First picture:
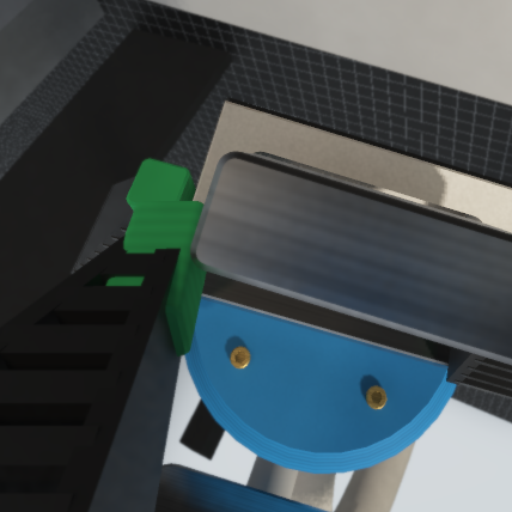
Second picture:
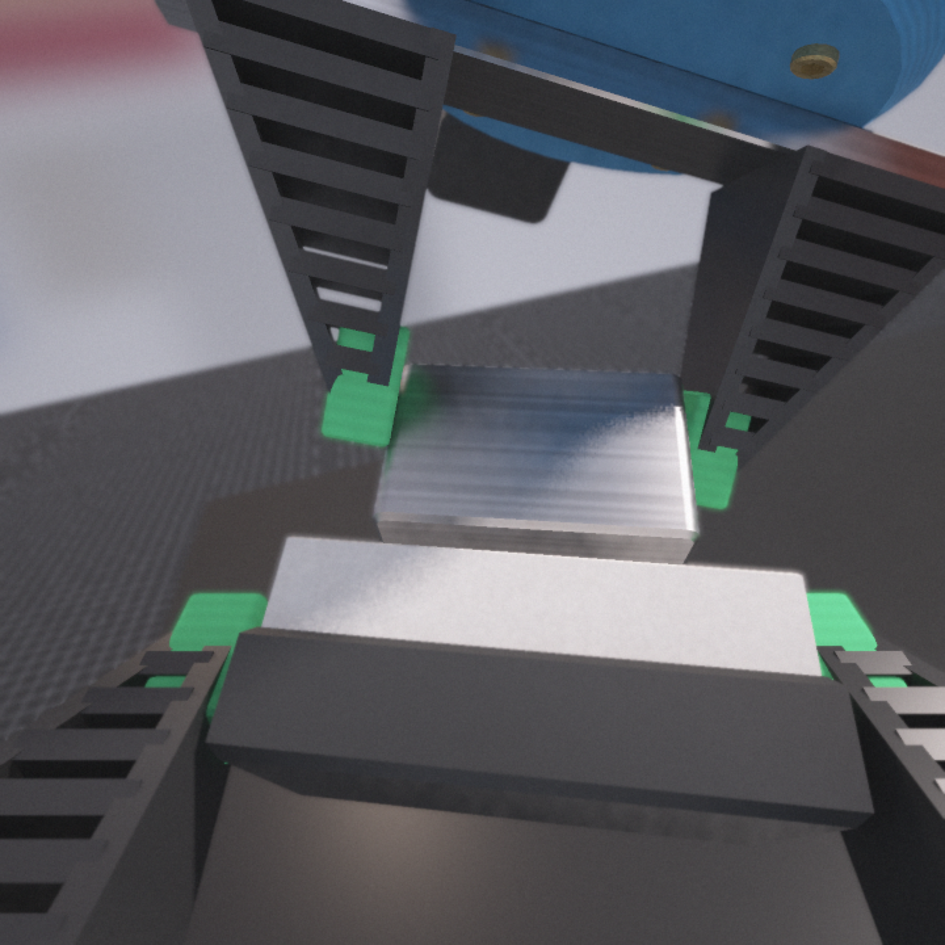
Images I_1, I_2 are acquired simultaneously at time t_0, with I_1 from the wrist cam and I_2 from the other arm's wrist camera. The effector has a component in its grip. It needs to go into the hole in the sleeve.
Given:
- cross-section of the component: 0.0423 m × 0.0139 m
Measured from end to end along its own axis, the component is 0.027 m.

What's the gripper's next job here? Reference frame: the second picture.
It's lined up and straight, so guide it straight in.
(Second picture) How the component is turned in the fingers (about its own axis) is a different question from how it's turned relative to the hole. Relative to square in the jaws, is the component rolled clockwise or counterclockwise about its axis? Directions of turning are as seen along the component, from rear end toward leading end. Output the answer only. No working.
Clockwise
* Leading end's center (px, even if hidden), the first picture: [359, 230]
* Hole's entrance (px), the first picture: [357, 226]
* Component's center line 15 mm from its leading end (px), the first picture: [369, 244]
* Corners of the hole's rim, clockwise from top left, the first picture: [249, 147], [489, 220], [466, 306], [222, 232]
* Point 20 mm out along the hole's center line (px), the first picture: [371, 243]
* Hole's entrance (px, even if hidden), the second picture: [531, 600]
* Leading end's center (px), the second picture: [530, 550]
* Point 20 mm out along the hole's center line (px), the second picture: [538, 471]
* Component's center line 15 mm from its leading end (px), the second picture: [535, 458]
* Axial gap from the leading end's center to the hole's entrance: 7 mm
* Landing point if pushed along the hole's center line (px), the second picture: [528, 600]
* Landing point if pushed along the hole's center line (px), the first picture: [354, 225]
